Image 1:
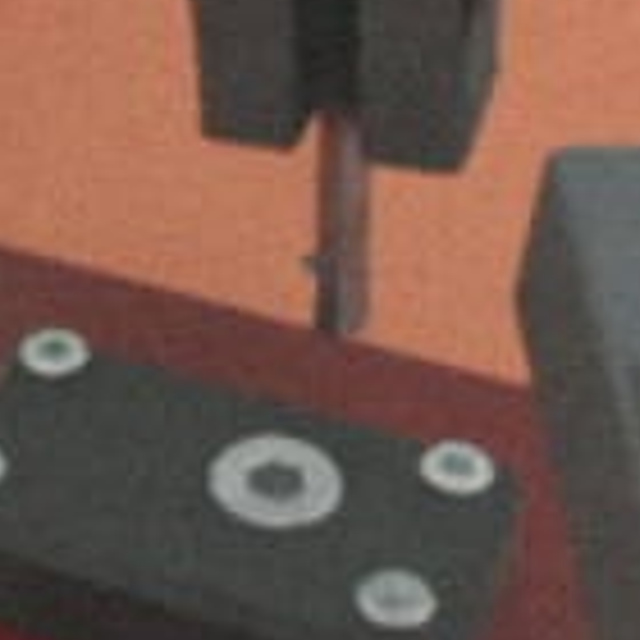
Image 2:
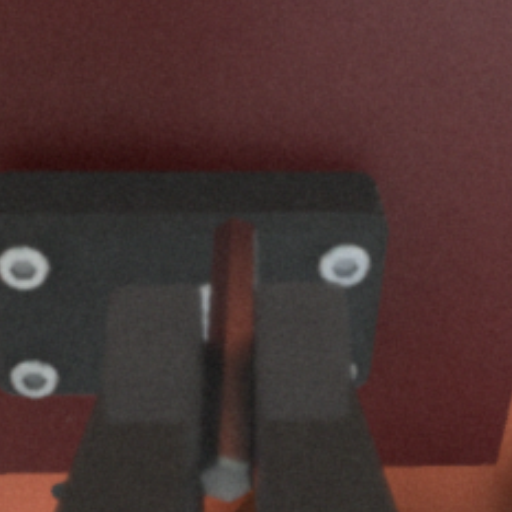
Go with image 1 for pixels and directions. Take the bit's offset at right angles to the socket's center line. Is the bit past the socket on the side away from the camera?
Yes
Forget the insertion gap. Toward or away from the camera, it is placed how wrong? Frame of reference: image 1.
Too far away from the camera
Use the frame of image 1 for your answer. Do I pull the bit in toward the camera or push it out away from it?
Pull it in toward the camera, 15 mm.
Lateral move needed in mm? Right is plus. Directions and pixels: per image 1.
-4 mm
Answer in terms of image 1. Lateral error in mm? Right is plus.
4 mm
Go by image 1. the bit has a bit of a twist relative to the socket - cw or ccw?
cw
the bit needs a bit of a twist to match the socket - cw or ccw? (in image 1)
ccw
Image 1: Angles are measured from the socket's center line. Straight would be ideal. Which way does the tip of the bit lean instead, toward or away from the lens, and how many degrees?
Toward the lens, 4°
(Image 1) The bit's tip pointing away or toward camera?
toward
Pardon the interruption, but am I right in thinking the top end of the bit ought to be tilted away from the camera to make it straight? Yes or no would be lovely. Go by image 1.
No
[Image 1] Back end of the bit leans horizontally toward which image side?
Left
